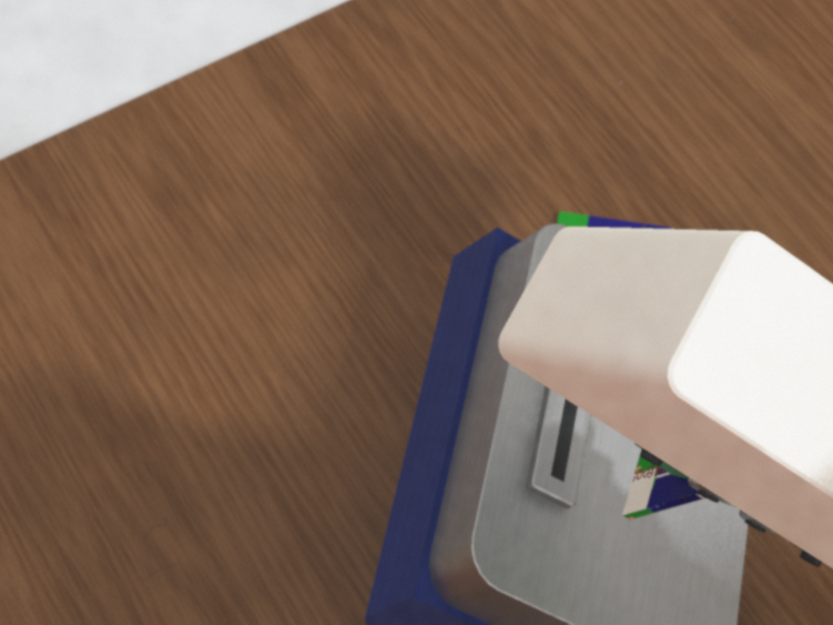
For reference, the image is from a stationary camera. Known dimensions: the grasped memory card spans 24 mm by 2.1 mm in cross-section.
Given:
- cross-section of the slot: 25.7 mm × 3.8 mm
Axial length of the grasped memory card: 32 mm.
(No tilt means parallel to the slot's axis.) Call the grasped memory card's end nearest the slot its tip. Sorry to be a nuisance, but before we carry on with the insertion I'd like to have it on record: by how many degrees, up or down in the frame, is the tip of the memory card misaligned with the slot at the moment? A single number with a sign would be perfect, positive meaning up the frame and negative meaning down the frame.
+4°

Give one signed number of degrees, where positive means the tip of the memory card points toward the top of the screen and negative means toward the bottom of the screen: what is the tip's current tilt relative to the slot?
4

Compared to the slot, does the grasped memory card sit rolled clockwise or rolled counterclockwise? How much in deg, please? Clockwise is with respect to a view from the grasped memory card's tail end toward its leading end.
clockwise, 5°

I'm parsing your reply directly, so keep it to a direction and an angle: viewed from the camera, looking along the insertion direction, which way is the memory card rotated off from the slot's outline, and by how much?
clockwise 5°

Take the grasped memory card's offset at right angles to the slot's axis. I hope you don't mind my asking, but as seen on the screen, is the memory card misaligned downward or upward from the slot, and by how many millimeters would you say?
Downward, 14.8 mm

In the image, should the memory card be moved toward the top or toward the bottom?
Top

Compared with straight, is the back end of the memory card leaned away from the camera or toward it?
Toward the camera

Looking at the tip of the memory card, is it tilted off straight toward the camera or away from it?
Away
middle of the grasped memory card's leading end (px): [639, 468]
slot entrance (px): [566, 428]
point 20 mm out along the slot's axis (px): [621, 401]
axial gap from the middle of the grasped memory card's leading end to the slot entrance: 17.2 mm
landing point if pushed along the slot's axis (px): [590, 490]
